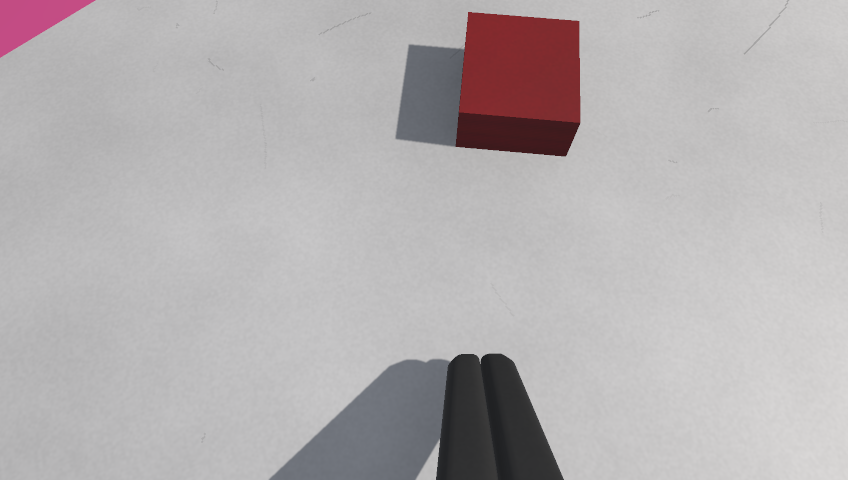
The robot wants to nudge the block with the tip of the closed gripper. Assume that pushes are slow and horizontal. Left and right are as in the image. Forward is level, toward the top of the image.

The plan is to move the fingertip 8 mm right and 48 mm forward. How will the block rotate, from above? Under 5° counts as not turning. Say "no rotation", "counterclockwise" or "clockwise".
no rotation
